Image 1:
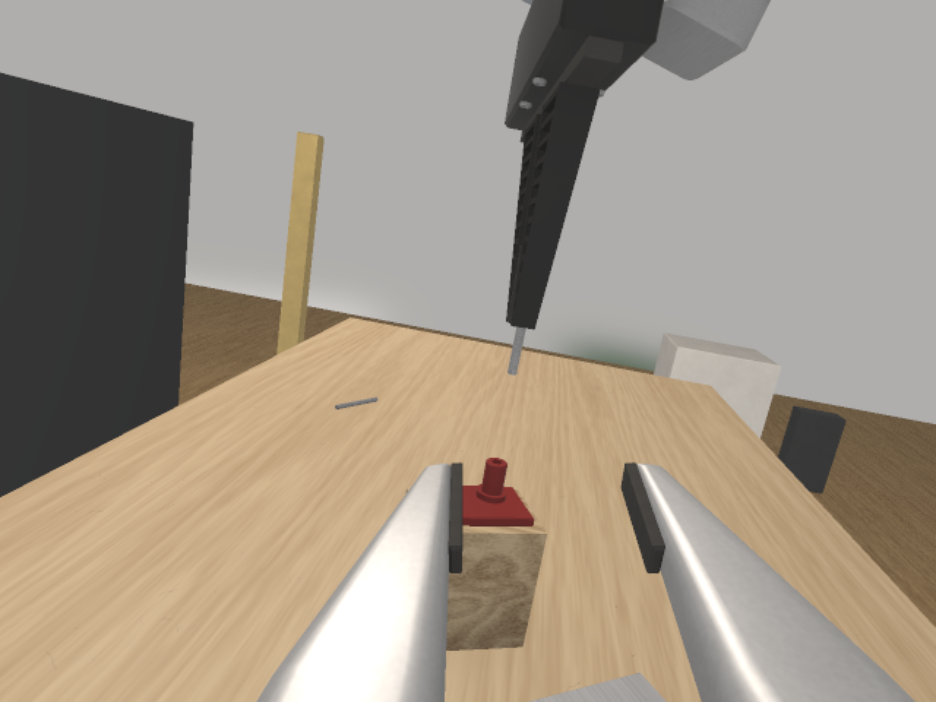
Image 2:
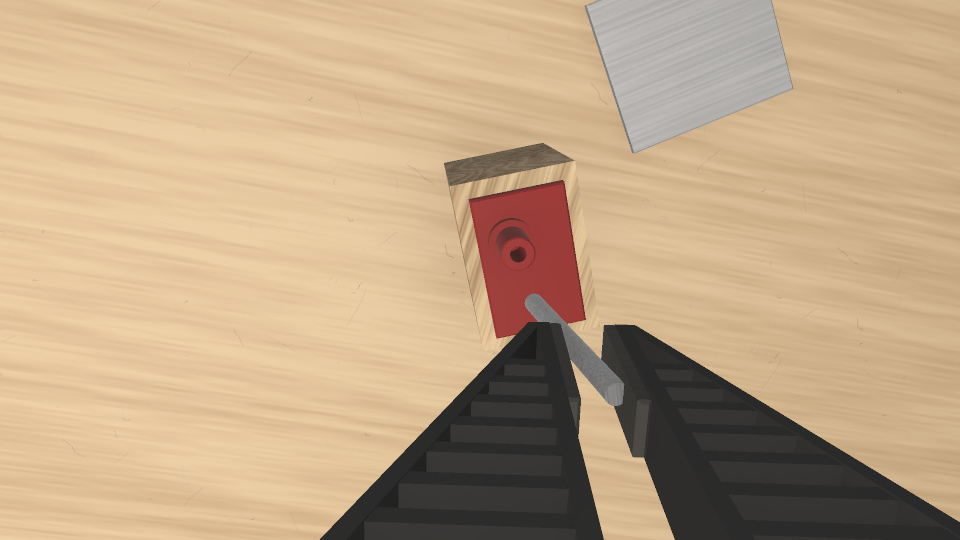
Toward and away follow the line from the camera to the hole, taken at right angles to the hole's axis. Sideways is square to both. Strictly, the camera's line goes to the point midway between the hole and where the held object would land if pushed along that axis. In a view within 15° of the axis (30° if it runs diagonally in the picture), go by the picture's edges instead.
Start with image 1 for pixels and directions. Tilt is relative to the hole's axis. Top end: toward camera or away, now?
toward
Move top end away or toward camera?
away
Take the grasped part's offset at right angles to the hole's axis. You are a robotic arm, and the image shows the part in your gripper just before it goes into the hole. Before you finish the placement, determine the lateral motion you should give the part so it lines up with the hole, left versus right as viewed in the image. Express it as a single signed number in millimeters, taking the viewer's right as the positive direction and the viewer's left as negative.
+0.7 mm
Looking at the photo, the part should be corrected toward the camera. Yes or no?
Yes
